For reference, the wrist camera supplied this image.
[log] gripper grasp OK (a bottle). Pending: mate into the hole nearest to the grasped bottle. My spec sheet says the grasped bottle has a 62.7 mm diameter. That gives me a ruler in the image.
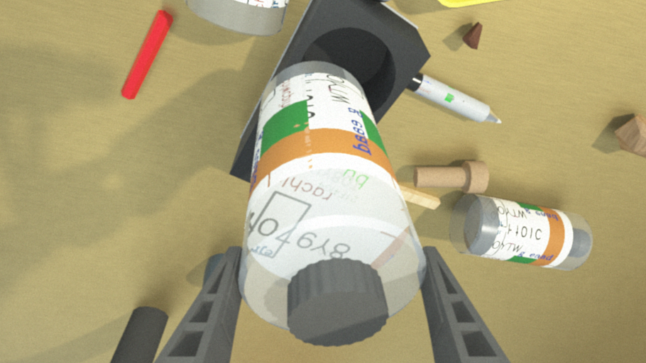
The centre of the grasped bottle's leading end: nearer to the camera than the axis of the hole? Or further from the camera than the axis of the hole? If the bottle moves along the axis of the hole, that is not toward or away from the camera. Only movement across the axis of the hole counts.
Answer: Further

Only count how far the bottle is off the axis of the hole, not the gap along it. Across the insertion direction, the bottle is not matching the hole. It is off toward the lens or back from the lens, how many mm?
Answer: Back from the lens, 4.0 mm.

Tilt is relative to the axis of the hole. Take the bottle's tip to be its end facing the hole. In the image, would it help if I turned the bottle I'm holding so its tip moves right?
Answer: Yes

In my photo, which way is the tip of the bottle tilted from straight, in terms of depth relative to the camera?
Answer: Away from the camera

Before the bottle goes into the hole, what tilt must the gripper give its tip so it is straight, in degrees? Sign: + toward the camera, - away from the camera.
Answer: +1.9°

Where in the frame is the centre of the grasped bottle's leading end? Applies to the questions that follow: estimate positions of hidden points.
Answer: (314, 113)

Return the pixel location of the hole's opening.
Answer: (347, 78)

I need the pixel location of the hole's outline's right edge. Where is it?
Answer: (395, 78)

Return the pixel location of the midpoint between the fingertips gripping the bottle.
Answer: (332, 259)

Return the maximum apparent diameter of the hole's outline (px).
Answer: 97 px

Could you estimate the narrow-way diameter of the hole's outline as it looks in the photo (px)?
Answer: 92 px

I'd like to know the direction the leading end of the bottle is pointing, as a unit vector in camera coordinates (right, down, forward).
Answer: [-0.09, -0.65, 0.76]

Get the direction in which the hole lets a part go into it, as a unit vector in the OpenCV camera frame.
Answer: [0.00, -0.68, 0.74]

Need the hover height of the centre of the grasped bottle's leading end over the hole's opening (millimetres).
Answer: 39.1 mm

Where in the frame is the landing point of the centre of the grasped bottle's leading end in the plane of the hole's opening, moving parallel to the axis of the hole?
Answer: (316, 83)
